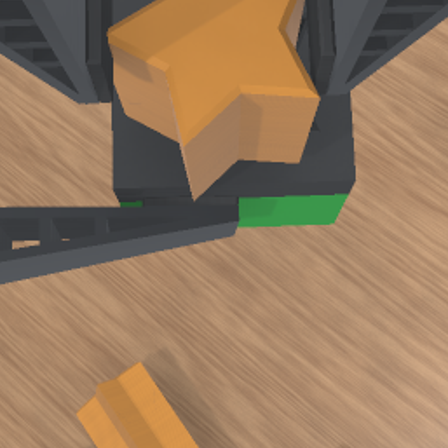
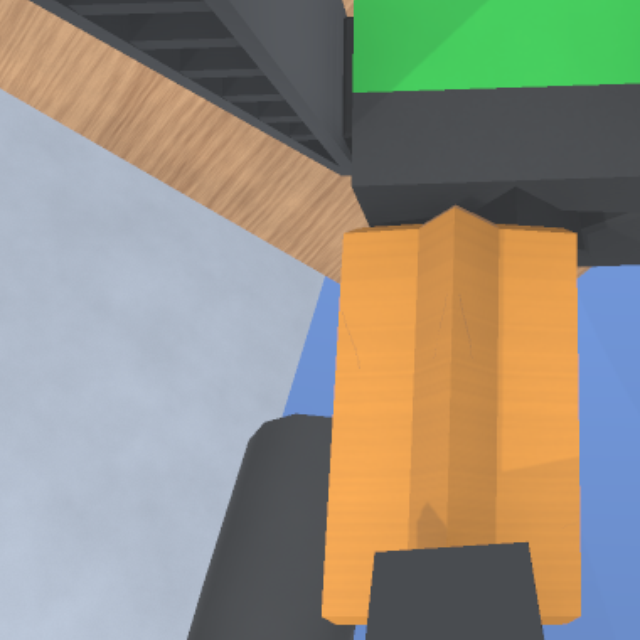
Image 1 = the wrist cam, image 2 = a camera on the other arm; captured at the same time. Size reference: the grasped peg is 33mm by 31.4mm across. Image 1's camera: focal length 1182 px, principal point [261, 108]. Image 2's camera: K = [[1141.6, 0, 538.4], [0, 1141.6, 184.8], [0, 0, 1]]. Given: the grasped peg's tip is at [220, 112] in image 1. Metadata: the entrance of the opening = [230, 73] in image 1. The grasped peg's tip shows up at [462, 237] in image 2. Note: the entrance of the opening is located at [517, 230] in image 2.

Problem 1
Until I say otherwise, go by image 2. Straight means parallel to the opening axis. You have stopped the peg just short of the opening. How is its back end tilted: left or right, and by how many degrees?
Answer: Left, 2°

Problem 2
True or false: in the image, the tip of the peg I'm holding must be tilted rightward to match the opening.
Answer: False

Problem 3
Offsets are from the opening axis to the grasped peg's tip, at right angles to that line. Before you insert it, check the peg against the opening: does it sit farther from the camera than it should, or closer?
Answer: Closer

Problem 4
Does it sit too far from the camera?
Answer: No.

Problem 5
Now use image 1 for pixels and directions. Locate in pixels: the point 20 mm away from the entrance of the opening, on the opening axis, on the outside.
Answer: [231, 39]

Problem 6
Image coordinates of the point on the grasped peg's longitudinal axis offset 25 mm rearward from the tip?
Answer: [219, 78]

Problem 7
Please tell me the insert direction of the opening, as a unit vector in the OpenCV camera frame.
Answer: [-0.03, 0.26, 0.96]

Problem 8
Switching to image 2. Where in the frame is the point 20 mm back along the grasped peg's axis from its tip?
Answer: [459, 374]

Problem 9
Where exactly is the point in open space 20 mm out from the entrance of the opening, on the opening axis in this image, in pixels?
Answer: [521, 364]

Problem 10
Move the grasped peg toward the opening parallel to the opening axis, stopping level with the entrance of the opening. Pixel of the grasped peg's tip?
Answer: [462, 228]

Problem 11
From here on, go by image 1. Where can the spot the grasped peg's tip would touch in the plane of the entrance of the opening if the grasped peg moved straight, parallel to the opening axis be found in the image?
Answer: [220, 114]

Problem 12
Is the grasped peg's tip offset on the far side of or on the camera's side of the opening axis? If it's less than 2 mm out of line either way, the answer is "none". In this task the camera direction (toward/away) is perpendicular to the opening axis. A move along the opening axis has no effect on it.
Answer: camera's side

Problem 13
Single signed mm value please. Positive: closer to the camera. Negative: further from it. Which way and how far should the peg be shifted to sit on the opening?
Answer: -8

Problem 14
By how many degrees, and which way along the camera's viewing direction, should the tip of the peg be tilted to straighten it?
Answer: 2° toward the camera
